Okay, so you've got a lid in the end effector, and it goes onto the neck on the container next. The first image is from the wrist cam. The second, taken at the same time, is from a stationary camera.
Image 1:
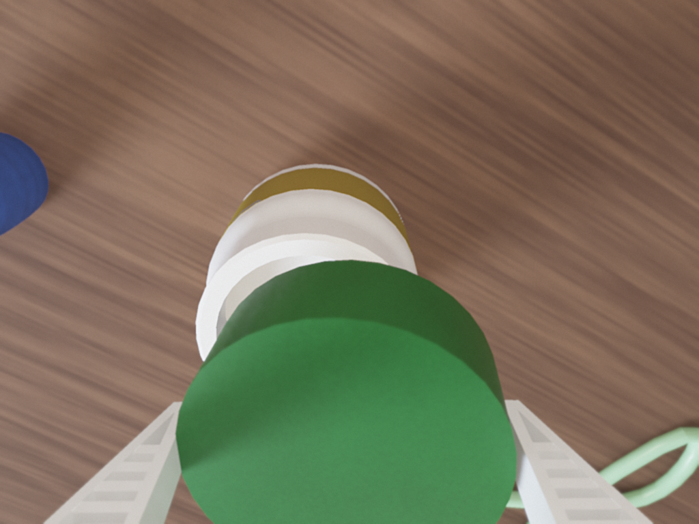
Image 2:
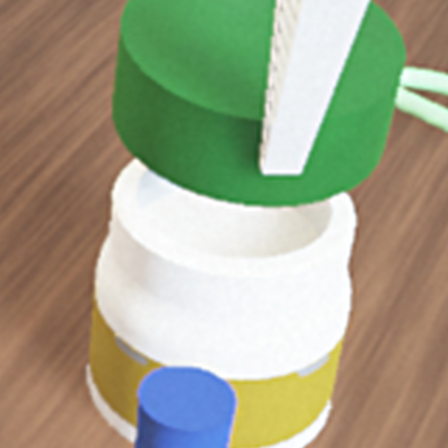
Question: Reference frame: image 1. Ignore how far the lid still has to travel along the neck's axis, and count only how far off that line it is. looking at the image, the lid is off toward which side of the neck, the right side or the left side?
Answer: the right side
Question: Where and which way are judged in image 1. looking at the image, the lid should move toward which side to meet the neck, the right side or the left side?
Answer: the left side
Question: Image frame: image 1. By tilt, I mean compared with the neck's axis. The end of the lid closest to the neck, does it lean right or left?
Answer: It leans right.
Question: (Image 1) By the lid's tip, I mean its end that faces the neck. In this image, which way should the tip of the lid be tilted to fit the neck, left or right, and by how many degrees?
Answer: Left, 5.6 degrees
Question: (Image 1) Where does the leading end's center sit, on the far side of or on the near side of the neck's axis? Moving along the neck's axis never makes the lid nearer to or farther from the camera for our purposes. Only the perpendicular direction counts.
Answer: Far side
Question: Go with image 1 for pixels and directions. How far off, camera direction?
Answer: 2.2 mm too far from the camera.
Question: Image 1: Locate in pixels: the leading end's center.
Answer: (352, 387)
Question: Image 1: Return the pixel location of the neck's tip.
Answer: (308, 339)
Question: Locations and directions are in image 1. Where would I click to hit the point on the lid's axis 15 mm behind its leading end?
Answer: (345, 442)
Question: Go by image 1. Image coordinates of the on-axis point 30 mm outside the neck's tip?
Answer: (297, 439)
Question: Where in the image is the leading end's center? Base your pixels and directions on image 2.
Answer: (247, 120)
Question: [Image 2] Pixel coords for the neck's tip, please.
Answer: (234, 200)
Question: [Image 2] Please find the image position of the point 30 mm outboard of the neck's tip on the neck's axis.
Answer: (252, 68)
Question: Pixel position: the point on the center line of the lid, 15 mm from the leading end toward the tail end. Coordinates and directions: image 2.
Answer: (258, 58)
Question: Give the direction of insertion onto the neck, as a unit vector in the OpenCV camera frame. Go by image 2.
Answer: [-0.05, 0.82, 0.56]
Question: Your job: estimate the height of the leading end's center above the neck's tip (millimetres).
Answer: 12.9 mm
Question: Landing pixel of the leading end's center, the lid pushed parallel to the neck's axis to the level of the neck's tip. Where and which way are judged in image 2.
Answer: (239, 174)
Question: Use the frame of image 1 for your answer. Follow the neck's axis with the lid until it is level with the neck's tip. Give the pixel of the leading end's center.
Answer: (352, 350)
